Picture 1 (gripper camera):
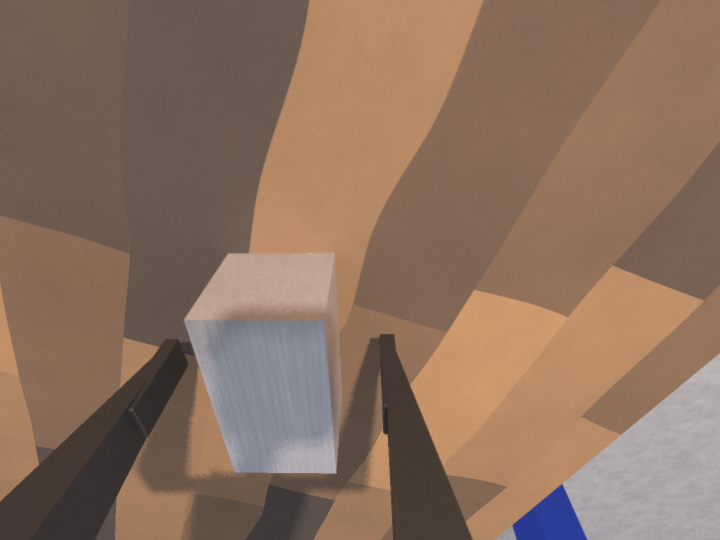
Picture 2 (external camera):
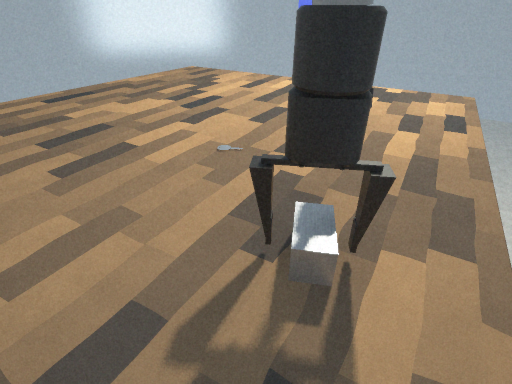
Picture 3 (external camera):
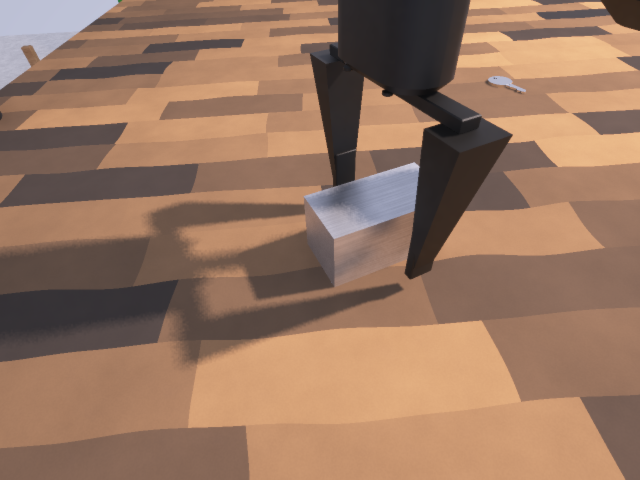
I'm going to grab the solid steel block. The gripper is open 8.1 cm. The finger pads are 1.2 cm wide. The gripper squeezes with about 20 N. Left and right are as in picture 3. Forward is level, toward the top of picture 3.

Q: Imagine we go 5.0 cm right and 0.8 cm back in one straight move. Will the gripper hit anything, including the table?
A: Yes
